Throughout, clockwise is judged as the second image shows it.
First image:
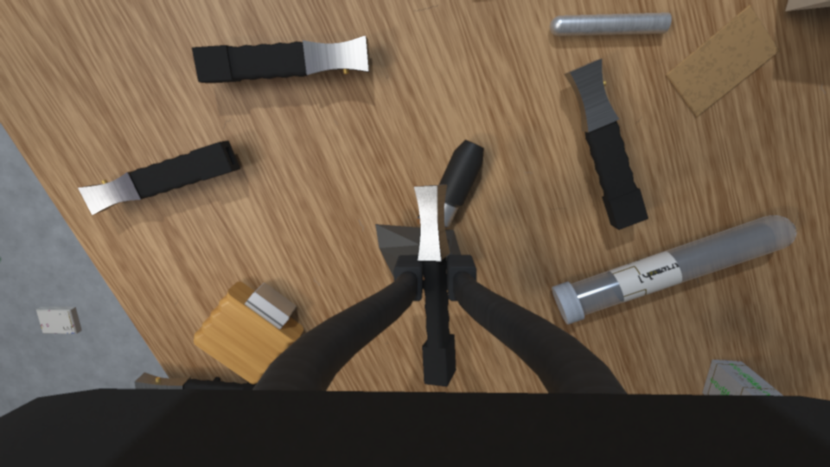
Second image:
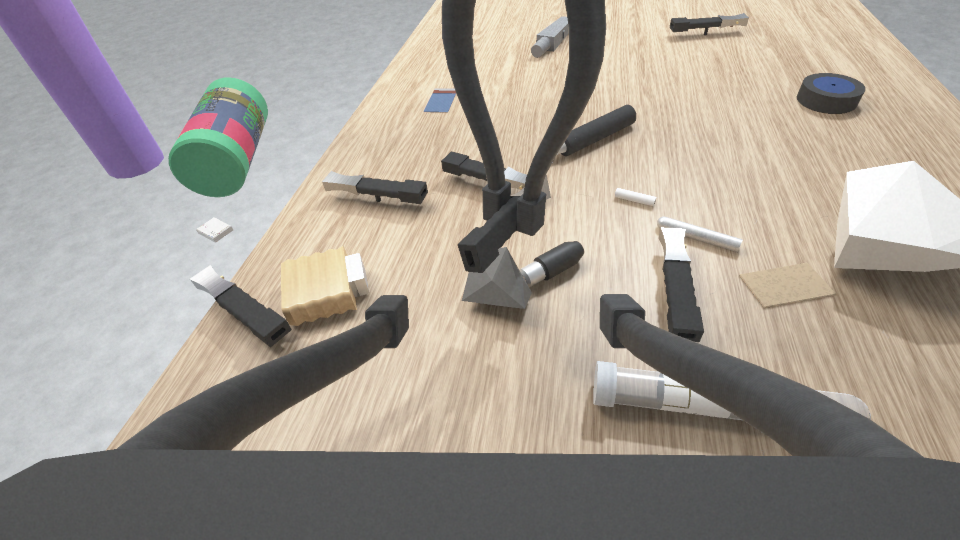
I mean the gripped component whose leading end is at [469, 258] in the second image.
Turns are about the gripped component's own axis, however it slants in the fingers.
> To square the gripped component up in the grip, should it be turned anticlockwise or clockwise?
clockwise
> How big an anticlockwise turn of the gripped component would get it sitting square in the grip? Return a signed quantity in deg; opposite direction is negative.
-16
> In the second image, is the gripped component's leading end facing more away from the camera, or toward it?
toward
